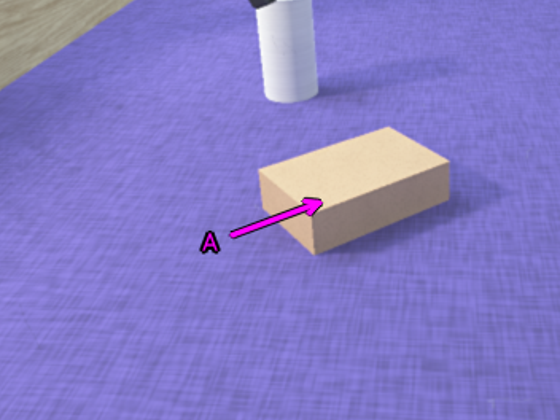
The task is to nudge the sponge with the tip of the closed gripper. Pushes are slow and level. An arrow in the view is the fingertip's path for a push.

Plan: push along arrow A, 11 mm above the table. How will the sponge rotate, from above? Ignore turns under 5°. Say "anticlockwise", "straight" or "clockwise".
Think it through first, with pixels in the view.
The push goes from (232, 235) to (319, 202).
In the view, it goes mostly right.
The center of mass is at (355, 184). Projected to the push's height, it's at (355, 189).
The push's line passes through the center of mass.
Pushing right, through the center of mass, slides it with almost no turn.
Answer: straight
